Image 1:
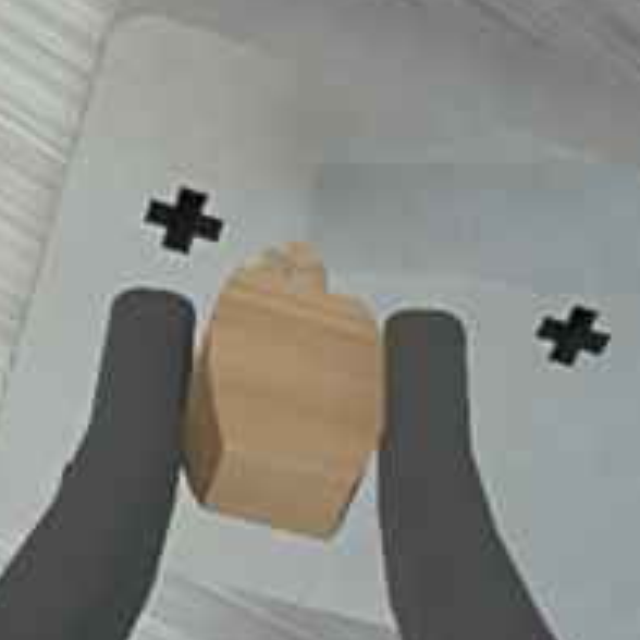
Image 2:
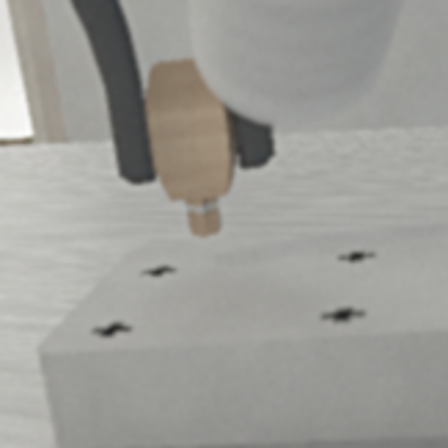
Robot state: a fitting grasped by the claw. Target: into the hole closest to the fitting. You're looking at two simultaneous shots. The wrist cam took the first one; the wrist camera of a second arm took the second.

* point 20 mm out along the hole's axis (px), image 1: (165, 350)
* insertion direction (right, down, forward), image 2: [0.13, 0.93, 0.34]

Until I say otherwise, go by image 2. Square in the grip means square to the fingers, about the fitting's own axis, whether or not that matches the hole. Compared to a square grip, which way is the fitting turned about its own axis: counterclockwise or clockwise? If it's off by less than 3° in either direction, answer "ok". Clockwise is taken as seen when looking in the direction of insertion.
clockwise
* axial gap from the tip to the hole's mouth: 5.9 mm
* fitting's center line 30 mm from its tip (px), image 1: (279, 474)
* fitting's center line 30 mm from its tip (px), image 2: (184, 75)
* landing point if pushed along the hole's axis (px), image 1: (296, 226)
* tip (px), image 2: (206, 234)
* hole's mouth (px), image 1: (184, 221)
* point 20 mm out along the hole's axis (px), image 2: (143, 169)

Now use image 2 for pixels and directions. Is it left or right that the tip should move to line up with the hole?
left

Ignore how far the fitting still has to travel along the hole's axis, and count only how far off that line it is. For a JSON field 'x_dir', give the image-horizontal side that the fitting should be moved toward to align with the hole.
left
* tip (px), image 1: (293, 262)
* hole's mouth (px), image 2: (159, 271)
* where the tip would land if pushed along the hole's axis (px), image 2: (210, 263)

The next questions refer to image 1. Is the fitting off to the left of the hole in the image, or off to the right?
It's off to the right.

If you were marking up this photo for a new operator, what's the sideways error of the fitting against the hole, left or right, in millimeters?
Right, 10.1 mm
